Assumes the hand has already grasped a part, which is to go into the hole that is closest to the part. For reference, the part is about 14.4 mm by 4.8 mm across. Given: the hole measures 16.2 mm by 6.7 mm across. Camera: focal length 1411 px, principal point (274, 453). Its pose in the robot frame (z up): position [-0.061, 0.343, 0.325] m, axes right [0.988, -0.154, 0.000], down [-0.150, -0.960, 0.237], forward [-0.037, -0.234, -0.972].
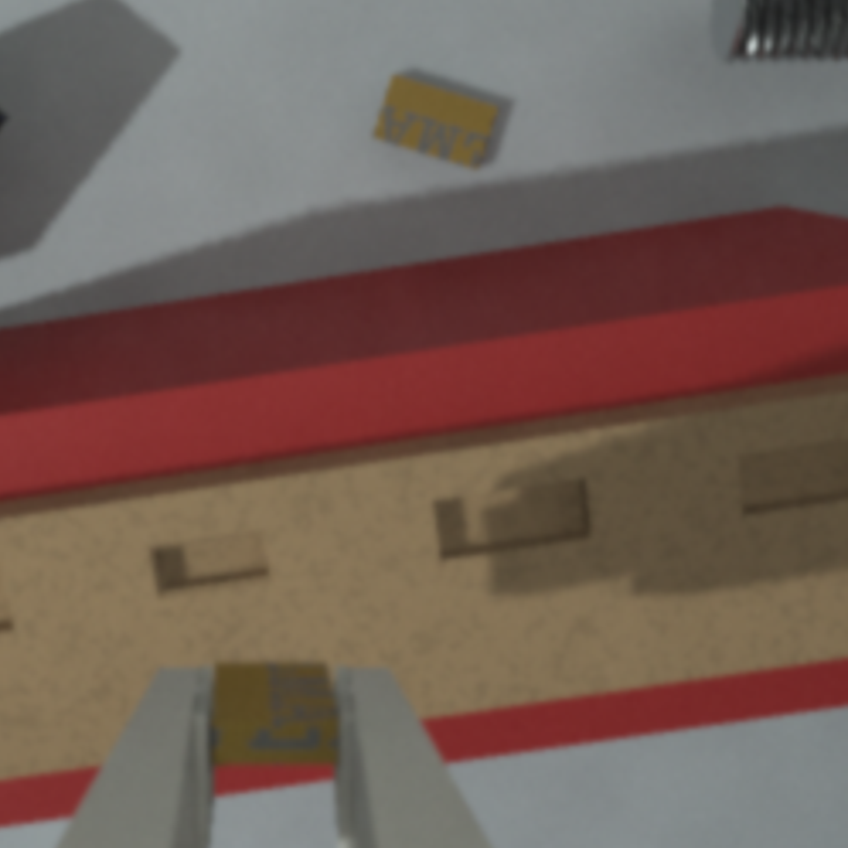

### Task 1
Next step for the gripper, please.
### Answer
Swing the part's back end 6 degrees farther from the camera, pivoting on its leading end. Roll it 9 degrees counterclockwise, as seen from its back end. Shift the part 9.1 mm left and 4.5 mm closer to the camera. Then guide it straight in.

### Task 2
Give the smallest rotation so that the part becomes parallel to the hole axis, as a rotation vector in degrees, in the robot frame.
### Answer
[5, -2, 0]

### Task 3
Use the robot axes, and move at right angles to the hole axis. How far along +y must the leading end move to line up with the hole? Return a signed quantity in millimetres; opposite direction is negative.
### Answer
+6.5

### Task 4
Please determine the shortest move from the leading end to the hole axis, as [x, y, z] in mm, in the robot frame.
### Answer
[-7.9, 6.5, 0.0]

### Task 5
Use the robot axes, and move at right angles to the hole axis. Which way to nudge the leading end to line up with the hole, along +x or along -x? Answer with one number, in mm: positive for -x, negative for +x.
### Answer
+7.9

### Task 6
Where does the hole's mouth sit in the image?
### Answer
(212, 564)

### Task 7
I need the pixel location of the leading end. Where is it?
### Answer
(270, 679)

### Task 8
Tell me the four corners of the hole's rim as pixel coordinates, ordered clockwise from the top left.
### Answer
(155, 551), (262, 535), (269, 577), (163, 593)

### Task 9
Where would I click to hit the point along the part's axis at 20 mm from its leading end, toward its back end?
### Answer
(274, 731)

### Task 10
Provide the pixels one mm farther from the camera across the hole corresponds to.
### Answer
6.4

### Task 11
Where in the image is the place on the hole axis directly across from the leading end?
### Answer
(202, 641)

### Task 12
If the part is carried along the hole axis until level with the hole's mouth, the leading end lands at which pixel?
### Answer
(271, 596)
